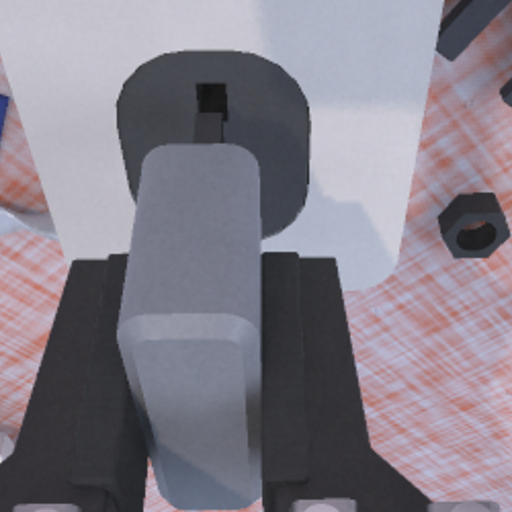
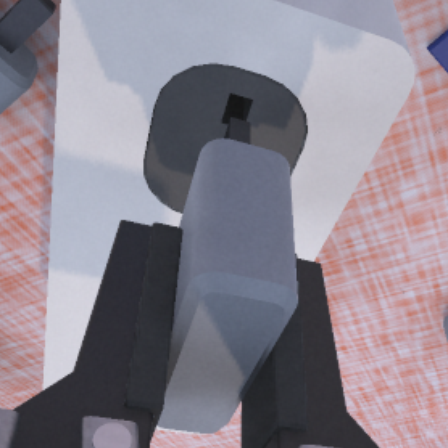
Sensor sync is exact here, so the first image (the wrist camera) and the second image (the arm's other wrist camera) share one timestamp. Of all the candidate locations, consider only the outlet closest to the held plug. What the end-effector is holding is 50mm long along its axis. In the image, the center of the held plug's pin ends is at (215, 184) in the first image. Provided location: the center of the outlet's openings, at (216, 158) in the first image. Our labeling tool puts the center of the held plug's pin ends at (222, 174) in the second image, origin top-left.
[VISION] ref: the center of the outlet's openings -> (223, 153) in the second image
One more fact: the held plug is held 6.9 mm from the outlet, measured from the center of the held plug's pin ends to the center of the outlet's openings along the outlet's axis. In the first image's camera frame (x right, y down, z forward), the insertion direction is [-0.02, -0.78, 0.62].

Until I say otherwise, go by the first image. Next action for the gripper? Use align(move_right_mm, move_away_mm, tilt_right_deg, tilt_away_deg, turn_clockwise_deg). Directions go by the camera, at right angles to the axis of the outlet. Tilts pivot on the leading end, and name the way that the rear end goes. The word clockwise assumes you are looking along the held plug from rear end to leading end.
align(0.0, 0.1, 0, 0, 0)
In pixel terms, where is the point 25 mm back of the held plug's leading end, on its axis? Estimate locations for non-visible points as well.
(209, 293)
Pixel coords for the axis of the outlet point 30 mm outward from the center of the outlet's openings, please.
(209, 283)
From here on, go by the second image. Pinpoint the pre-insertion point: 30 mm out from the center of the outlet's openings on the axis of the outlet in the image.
(217, 253)
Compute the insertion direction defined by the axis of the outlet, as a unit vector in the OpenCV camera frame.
[-0.02, -0.79, 0.61]
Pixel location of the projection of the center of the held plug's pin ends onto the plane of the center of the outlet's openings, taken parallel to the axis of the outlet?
(223, 154)
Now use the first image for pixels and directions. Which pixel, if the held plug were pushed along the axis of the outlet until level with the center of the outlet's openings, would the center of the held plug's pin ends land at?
(216, 158)
